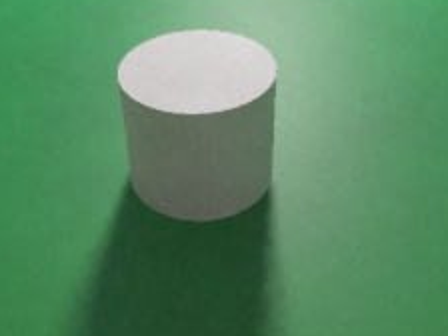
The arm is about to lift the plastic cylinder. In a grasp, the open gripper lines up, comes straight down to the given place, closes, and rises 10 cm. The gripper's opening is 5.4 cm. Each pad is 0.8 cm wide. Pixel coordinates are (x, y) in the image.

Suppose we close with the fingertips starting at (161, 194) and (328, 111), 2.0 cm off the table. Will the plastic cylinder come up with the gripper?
No
